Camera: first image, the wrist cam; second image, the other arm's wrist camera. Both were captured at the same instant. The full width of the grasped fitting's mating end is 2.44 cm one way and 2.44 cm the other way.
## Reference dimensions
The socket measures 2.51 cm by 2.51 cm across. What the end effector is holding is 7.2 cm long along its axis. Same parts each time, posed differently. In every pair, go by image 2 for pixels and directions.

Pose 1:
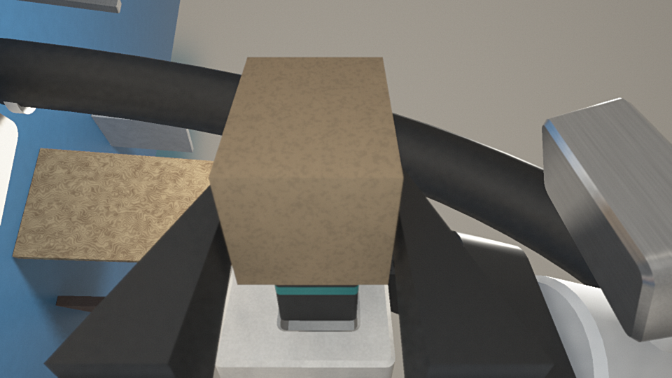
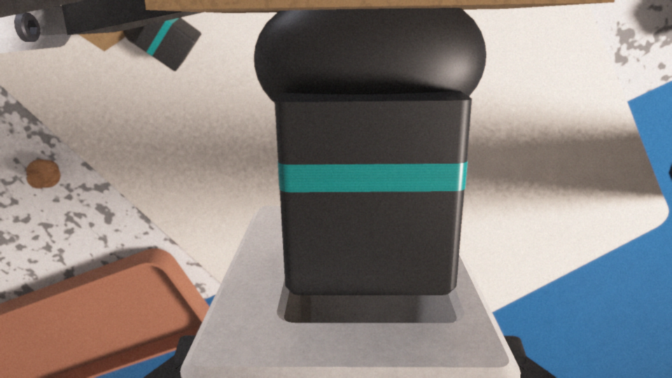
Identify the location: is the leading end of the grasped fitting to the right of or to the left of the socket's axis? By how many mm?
0.0 mm

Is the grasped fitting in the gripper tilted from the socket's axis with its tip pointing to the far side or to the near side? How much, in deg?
0 degrees

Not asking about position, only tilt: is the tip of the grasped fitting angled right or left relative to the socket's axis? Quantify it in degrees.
0 degrees

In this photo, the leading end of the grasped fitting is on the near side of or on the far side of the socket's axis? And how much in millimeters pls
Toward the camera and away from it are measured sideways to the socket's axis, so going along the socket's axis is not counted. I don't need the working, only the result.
0.0 mm

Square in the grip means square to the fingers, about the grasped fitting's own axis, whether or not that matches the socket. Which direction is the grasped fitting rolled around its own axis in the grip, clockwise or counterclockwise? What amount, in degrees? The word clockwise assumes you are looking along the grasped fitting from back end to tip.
0 degrees
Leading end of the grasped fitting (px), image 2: [367, 256]
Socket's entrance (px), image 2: [367, 273]
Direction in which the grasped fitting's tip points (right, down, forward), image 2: [0.01, 0.94, 0.34]

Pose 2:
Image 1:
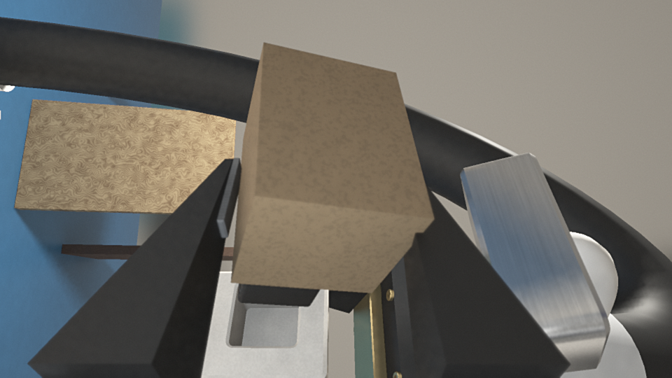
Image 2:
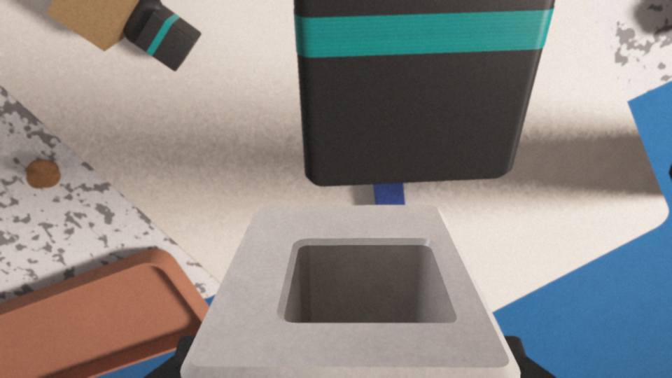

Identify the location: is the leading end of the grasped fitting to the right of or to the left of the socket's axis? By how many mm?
Right, 3.7 mm

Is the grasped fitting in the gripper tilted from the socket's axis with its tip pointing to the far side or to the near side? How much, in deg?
Far side, 18 degrees

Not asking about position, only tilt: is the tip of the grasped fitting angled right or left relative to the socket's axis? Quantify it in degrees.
Left, 2 degrees

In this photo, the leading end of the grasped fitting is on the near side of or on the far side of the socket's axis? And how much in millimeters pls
Near side, 5.9 mm

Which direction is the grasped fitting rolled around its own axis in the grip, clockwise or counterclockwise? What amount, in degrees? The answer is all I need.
Counterclockwise, 4 degrees
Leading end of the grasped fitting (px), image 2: [394, 132]
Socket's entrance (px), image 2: [367, 273]
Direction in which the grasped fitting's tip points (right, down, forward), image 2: [0.01, 0.80, 0.61]

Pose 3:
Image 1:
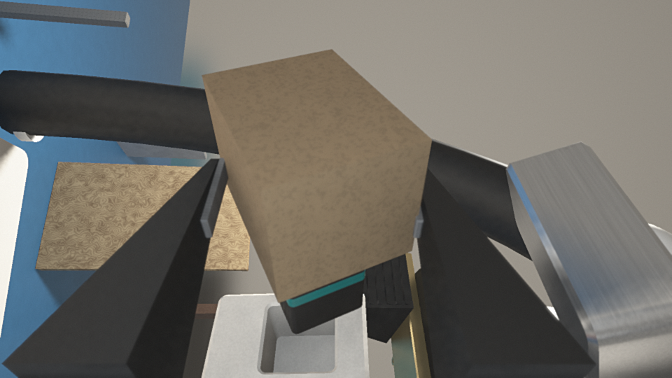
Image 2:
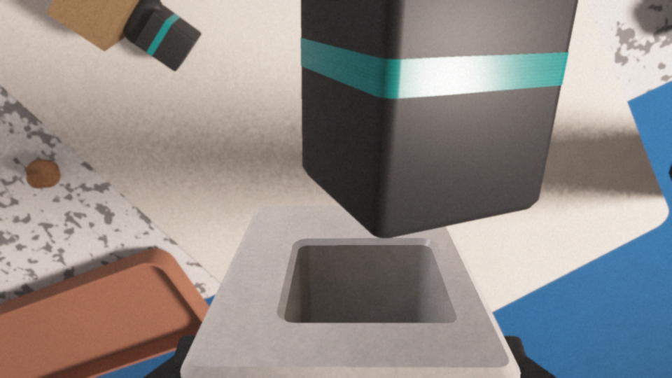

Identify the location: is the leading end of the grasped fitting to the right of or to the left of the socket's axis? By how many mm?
Right, 6.3 mm

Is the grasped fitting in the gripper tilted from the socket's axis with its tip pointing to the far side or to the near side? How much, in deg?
Far side, 3 degrees

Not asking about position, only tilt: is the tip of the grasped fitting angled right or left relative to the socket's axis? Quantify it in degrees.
Left, 2 degrees

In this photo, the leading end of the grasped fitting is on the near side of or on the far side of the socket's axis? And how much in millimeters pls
Near side, 6.2 mm

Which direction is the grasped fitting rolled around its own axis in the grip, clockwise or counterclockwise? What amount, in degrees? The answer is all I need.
Counterclockwise, 25 degrees
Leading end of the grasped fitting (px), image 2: [410, 188]
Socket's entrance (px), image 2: [367, 273]
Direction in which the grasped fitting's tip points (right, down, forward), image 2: [-0.02, 0.92, 0.38]

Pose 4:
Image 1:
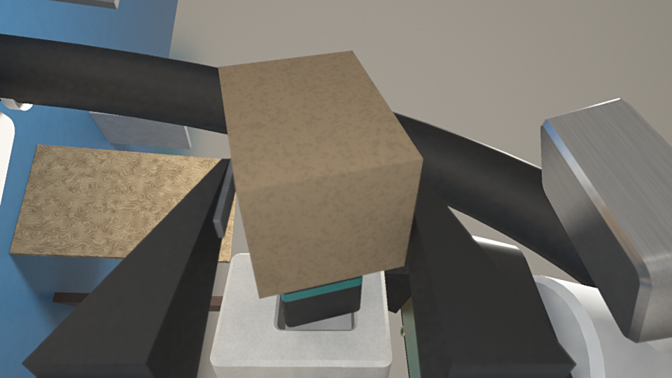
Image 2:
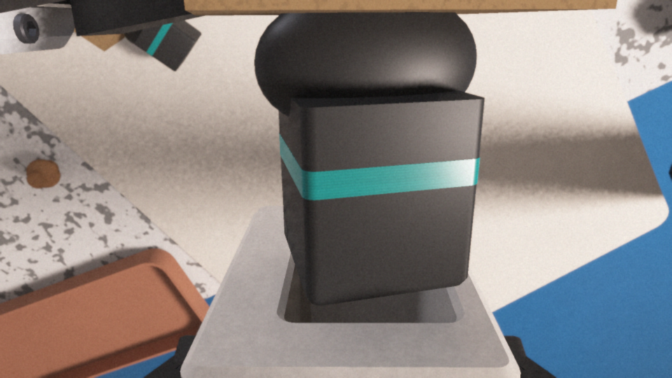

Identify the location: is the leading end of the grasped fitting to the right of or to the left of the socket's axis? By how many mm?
0.0 mm

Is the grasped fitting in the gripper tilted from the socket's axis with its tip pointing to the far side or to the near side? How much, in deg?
0 degrees

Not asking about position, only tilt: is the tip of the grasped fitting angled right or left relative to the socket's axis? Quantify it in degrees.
0 degrees

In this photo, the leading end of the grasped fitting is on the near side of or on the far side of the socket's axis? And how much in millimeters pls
Far side, 0.2 mm

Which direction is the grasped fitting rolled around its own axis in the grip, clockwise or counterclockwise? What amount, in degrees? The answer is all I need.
Counterclockwise, 15 degrees
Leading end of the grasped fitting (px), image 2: [367, 258]
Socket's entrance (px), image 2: [367, 273]
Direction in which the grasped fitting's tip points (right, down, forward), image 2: [0.01, 0.94, 0.33]

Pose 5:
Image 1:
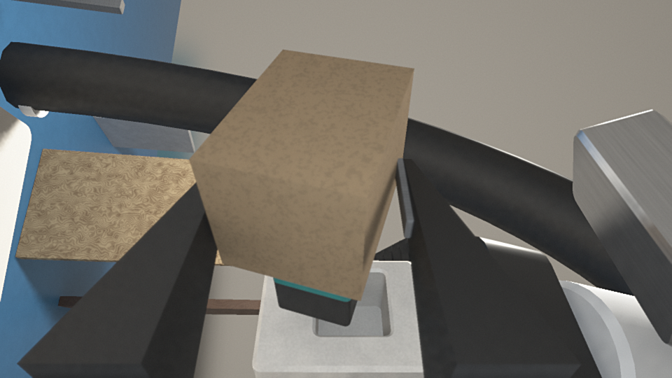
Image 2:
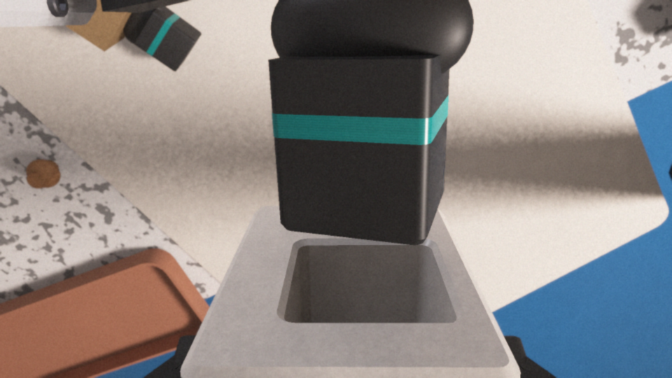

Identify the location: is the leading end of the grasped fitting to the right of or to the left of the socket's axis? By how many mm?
0.0 mm

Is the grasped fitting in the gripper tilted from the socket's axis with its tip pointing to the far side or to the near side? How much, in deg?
0 degrees

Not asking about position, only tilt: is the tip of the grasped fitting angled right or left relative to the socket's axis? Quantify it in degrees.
Right, 1 degree

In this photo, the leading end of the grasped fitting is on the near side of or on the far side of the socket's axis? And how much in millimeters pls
Far side, 9.6 mm

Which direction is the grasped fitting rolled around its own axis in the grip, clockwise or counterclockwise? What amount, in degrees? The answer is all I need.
Clockwise, 17 degrees
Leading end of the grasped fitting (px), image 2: [367, 211]
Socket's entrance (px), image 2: [367, 273]
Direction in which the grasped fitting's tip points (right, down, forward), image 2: [0.03, 0.94, 0.33]

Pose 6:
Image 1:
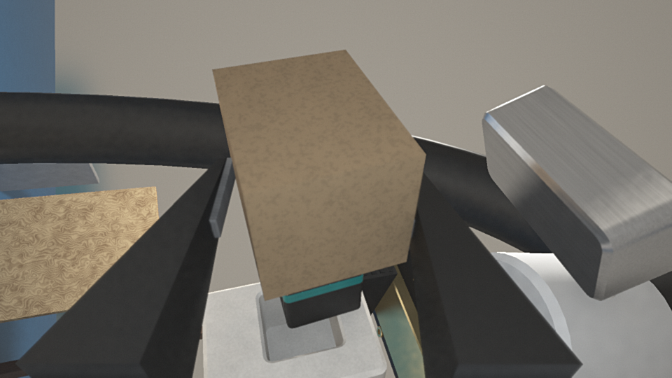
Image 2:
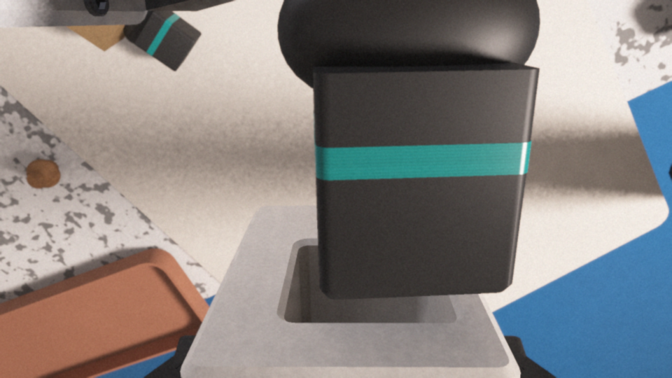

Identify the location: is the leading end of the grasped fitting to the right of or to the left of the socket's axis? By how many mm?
Right, 5.2 mm

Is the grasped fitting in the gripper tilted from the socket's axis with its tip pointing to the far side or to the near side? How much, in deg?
0 degrees

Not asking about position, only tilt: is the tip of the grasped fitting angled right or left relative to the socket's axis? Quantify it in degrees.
0 degrees

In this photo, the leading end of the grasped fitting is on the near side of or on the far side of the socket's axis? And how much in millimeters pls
Near side, 6.4 mm

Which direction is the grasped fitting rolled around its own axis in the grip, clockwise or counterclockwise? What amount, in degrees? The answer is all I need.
Counterclockwise, 18 degrees
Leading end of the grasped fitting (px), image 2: [400, 253]
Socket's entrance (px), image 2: [367, 273]
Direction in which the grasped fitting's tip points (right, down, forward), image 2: [0.01, 0.94, 0.34]
